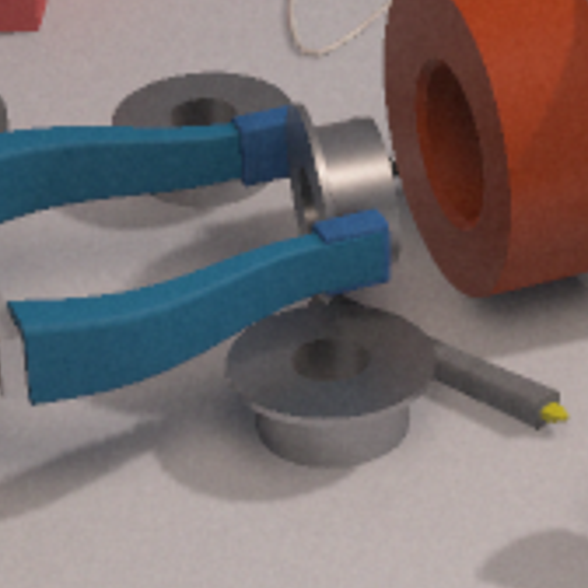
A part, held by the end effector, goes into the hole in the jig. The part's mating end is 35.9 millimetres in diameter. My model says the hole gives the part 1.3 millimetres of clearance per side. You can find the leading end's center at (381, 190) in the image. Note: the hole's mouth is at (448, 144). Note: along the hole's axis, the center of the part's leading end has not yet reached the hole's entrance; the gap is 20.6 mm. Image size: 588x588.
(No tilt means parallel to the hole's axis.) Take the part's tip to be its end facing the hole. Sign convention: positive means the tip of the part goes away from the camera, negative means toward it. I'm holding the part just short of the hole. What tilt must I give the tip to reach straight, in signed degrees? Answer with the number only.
8
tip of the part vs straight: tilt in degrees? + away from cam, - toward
-8°
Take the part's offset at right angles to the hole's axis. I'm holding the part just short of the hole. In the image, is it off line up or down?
down
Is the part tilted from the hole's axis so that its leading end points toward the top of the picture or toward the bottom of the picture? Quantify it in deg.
2° down
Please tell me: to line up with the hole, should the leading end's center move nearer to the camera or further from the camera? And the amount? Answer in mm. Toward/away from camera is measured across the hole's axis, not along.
Hard to tell from this view: somewhere between 3 mm nearer and 8 mm further. I'd look again from closer, or from another side.
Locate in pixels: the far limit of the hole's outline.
(423, 150)
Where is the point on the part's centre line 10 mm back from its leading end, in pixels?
(340, 198)
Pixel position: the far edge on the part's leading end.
(369, 193)
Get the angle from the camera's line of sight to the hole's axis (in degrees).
70
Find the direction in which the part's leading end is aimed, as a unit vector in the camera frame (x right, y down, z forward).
[0.98, -0.19, 0.08]
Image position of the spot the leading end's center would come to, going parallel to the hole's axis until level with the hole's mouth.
(461, 172)
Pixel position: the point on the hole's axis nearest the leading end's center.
(369, 162)
